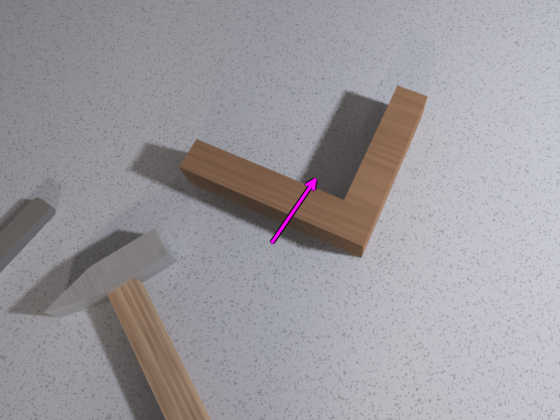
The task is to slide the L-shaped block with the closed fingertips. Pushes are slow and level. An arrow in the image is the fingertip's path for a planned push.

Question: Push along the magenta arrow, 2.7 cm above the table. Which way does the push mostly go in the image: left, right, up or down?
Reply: up

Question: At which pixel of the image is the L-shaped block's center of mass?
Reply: (323, 179)

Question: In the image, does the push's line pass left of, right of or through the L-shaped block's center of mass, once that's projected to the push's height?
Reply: Through it

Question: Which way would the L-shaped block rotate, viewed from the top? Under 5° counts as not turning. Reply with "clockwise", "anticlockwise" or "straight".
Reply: straight
